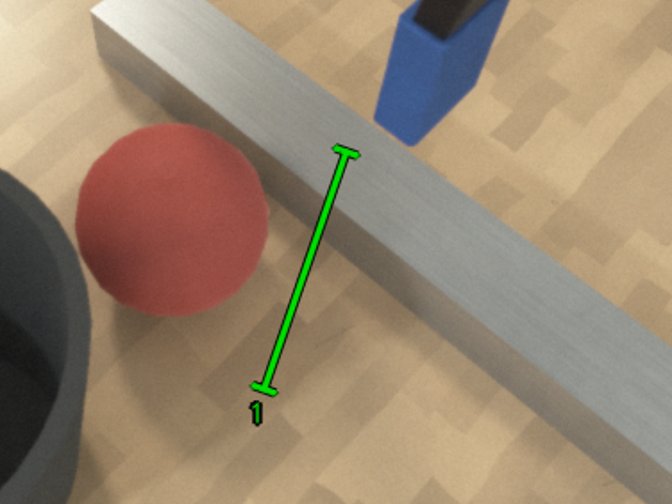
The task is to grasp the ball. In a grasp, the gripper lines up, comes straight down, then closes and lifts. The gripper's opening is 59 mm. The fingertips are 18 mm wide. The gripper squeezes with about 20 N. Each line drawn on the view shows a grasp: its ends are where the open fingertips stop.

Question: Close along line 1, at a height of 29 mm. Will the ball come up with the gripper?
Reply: No
